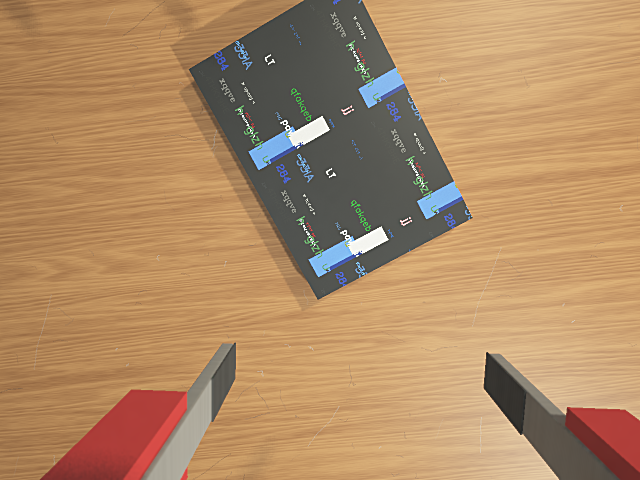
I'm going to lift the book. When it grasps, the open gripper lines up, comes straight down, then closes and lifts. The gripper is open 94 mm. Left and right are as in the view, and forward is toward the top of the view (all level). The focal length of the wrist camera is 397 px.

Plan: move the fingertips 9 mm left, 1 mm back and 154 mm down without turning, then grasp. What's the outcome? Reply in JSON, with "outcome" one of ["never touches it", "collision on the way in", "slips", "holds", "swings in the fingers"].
{"outcome": "slips"}

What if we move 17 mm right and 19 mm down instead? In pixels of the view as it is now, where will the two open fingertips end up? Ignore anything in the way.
(285, 342) and (507, 350)

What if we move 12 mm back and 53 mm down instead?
(260, 340) and (443, 347)
